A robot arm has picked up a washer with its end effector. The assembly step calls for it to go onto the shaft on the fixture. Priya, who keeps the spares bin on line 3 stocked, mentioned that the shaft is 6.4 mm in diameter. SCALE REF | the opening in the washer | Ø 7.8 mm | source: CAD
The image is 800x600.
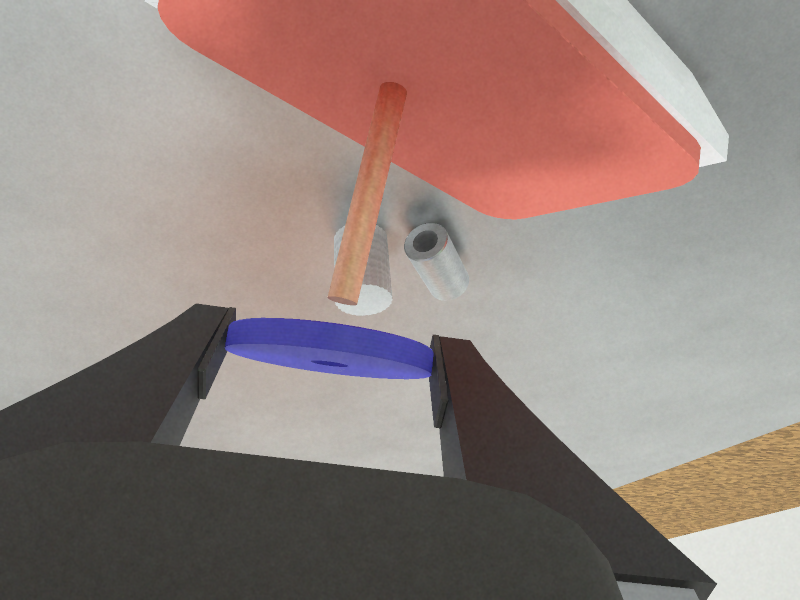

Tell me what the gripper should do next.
Swing the washer's rear end 5° left, pivoting on its leading end. Move the washer 0.6 mm closer to the camera. Then guide it straight on.
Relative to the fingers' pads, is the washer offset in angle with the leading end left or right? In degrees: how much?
0°
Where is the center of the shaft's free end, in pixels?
(342, 300)
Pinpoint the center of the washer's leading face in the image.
(332, 340)
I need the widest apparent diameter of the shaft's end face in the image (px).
30
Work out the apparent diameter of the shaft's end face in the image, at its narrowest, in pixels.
6
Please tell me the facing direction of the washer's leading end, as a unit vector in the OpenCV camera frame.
[0.12, -0.96, 0.24]
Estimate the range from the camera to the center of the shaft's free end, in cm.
11.8 cm
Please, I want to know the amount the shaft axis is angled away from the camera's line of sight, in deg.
79
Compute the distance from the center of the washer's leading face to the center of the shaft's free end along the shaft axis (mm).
8.5
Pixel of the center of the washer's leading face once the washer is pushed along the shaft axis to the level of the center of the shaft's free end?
(342, 301)
